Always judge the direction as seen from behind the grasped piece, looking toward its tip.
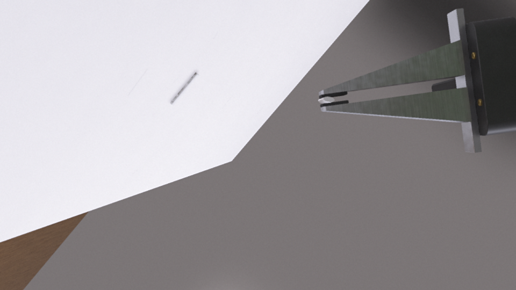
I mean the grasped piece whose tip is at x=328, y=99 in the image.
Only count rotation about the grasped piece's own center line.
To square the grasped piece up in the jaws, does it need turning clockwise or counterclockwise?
clockwise
